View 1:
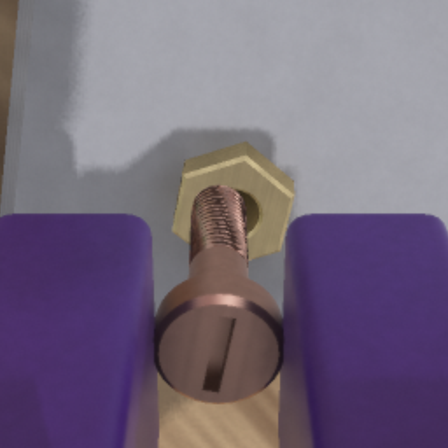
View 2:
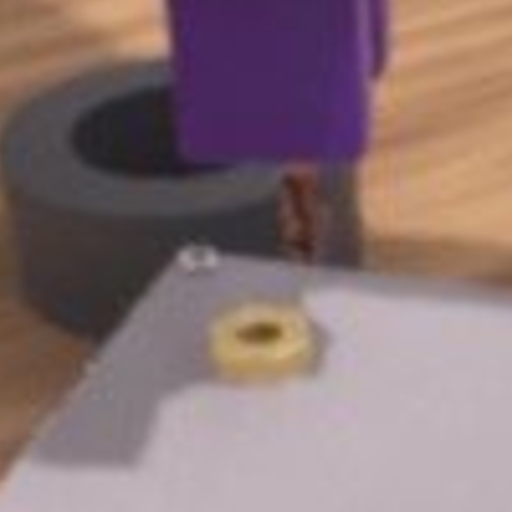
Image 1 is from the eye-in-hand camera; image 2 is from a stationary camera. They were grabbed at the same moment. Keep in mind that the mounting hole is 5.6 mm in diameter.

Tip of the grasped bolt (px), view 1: (218,208)
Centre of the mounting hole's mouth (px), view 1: (232,215)
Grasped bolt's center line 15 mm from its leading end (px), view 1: (218,294)
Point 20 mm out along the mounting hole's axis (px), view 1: (229,320)
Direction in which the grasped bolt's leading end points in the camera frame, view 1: [0.00, -0.51, 0.86]
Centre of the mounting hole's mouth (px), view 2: (259,330)
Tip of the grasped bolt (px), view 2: (305,249)
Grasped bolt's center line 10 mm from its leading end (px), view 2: (300,175)
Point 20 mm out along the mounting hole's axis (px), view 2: (247,184)
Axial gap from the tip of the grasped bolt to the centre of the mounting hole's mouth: 10.8 mm
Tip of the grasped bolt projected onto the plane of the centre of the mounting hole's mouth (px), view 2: (310,326)
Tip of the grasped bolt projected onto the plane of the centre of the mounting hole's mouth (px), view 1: (221,160)
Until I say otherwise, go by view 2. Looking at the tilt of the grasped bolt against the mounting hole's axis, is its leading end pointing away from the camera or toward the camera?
Away
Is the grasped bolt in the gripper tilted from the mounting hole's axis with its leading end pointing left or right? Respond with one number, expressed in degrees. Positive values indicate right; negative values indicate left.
0
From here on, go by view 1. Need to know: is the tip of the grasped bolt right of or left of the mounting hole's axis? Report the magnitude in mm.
1.4 mm left
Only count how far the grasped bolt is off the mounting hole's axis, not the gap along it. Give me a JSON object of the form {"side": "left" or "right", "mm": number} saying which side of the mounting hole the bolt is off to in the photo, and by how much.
{"side": "left", "mm": 1.4}
